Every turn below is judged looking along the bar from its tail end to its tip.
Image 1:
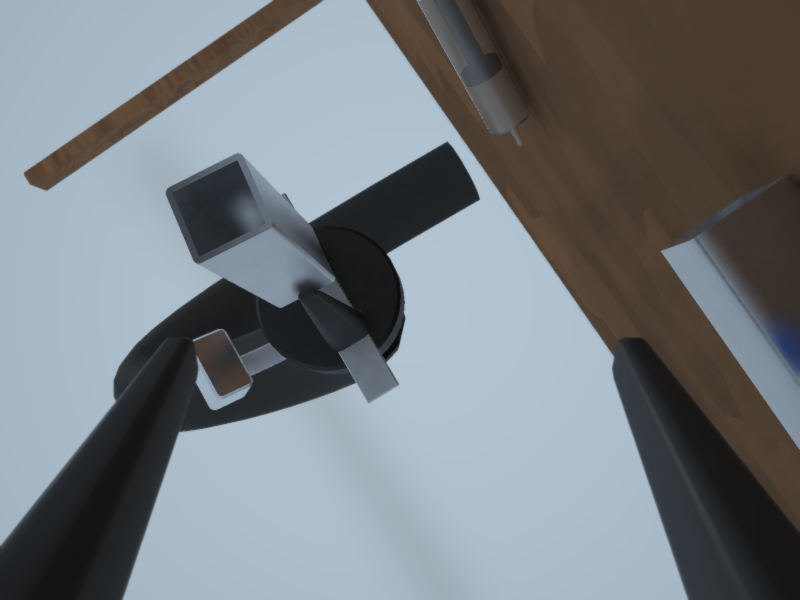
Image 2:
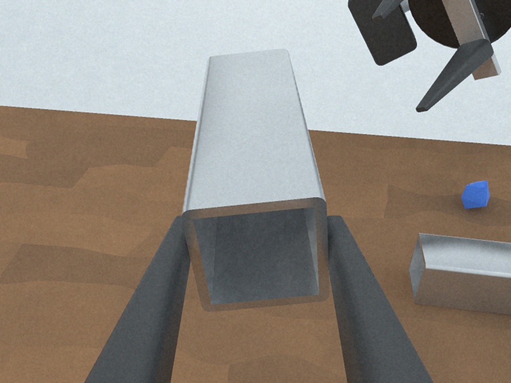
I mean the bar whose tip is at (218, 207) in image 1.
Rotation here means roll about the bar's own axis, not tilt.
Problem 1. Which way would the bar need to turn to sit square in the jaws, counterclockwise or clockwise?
clockwise
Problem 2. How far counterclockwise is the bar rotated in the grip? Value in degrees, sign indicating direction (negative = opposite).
6
